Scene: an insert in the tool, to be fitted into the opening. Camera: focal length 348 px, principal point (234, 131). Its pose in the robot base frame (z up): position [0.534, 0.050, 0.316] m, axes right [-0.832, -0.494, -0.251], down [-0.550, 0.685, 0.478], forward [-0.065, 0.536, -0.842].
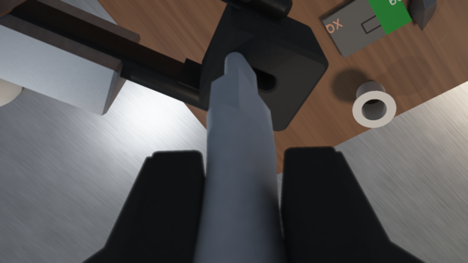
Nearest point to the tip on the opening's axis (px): (258, 80)

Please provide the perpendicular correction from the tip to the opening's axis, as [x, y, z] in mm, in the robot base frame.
[-5.8, 0.9, -2.0]

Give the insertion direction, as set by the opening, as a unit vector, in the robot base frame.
[0.33, 0.00, -0.95]
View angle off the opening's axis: 31°

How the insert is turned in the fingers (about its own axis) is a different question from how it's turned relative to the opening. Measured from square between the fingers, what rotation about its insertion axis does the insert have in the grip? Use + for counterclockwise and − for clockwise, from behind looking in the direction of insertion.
31°

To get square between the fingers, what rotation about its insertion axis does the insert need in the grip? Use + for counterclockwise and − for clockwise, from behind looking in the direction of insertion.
-31°
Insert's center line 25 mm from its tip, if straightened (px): (246, 125)

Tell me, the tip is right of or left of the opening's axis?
Left

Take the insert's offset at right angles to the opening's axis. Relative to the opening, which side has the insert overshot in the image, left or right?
Left

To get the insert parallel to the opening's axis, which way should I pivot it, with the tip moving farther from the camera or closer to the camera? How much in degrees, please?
1° closer

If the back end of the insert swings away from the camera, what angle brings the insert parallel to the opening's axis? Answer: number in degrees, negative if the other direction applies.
1
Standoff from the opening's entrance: 0.3 mm

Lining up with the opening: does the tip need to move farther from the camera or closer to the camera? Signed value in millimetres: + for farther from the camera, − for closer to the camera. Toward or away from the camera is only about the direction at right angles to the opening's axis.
4.5

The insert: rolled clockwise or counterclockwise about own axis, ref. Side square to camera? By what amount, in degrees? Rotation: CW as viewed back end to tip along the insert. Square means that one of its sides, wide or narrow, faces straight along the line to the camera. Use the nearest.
31° counterclockwise

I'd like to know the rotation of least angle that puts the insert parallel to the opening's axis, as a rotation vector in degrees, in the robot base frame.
[0, -2, 0]
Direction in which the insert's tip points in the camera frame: [0.00, -0.62, 0.79]
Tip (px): (240, 68)
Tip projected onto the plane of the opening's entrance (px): (240, 68)

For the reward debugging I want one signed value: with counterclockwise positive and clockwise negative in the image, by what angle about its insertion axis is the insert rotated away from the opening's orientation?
-32°

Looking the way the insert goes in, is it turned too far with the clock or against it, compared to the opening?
With it
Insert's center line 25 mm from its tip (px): (242, 124)

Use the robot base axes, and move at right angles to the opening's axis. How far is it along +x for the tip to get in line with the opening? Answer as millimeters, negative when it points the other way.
-5.8

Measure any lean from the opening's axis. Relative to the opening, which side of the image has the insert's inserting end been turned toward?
Right

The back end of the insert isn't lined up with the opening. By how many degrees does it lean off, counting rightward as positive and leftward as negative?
-2°
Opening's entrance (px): (258, 79)
